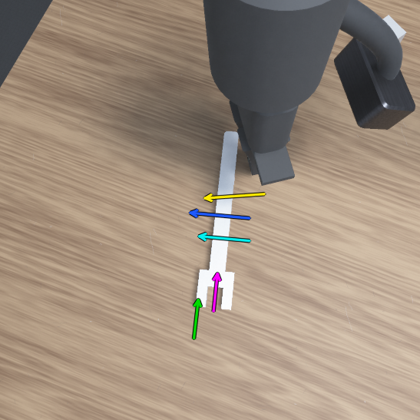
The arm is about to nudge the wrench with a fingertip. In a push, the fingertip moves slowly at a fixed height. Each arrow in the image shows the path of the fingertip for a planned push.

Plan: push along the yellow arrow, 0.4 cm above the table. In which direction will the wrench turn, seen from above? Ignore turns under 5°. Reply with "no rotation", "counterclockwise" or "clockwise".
counterclockwise
